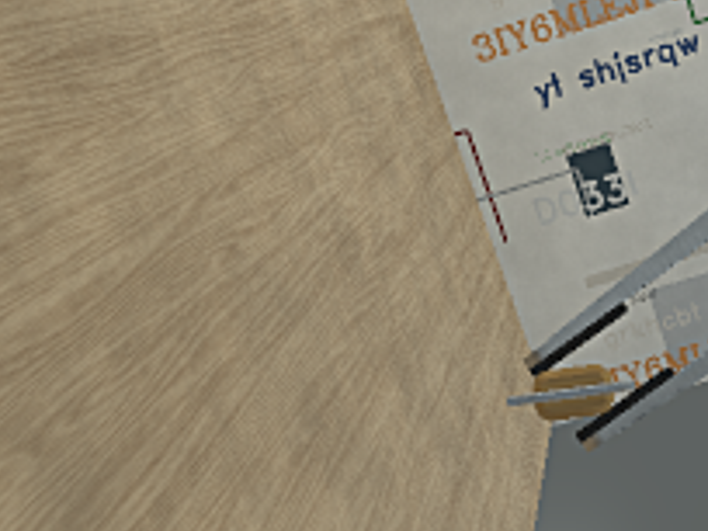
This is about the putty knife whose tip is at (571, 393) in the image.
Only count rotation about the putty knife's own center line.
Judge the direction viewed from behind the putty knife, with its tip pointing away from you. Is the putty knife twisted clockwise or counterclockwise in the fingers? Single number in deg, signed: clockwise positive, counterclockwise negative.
-28

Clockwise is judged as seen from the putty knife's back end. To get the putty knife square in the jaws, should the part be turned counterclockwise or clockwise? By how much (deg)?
28° clockwise

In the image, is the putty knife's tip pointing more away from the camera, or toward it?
toward
